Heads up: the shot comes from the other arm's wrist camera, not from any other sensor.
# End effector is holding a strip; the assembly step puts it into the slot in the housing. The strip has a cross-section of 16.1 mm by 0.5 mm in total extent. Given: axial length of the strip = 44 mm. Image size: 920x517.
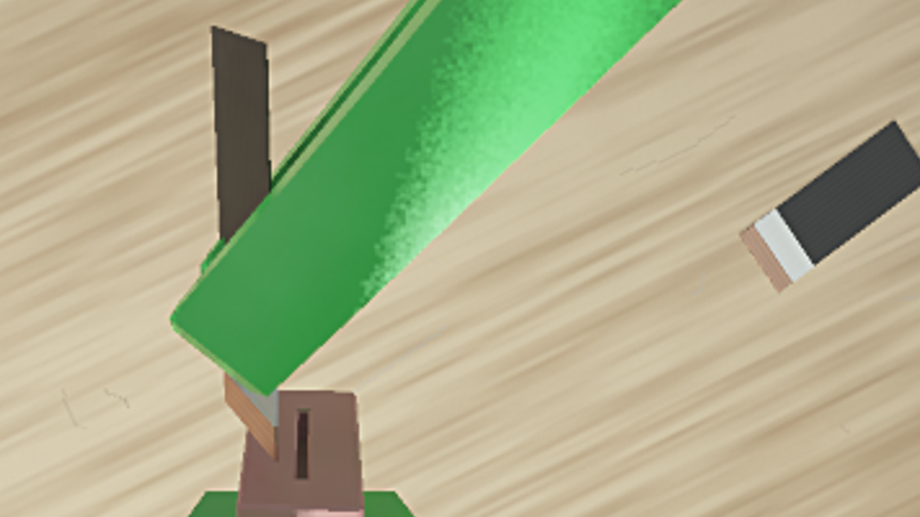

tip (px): [250, 429]
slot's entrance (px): [302, 441]
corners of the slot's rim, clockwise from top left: [298, 409], [308, 409], [307, 478], [295, 478]
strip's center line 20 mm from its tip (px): [244, 258]
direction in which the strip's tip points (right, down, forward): [0.02, 0.96, 0.28]
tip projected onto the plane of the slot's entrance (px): [250, 442]
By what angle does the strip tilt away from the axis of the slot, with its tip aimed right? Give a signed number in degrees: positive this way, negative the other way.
+1.5
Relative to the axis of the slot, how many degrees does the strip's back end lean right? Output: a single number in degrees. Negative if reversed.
-1.5
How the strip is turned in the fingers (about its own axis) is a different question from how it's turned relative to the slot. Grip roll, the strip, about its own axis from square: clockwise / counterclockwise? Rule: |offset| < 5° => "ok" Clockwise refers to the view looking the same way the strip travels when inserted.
counterclockwise
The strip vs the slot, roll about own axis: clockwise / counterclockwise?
counterclockwise
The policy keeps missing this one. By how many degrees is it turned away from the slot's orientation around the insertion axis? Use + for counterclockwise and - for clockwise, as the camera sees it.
23.7°
